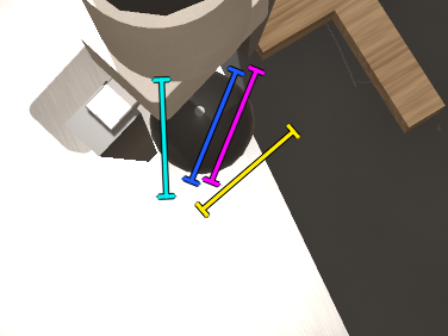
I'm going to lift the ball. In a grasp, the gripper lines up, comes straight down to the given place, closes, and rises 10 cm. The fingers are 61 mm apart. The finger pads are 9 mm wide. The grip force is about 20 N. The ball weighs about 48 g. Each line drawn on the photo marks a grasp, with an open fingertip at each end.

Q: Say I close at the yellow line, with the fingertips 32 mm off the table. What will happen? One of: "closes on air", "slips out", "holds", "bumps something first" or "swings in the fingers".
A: closes on air
